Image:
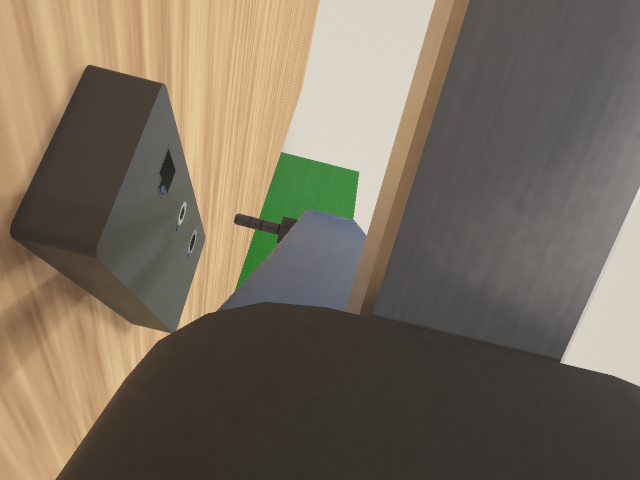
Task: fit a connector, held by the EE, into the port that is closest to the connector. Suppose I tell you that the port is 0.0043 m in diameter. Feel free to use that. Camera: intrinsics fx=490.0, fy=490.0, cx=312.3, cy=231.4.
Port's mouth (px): [182, 213]
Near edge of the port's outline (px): [180, 212]
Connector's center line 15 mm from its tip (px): [283, 230]
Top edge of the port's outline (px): [183, 206]
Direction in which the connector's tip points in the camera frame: [-0.97, -0.25, -0.03]
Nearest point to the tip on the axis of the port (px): [233, 226]
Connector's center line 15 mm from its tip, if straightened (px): [283, 230]
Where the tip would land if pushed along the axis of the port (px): [183, 205]
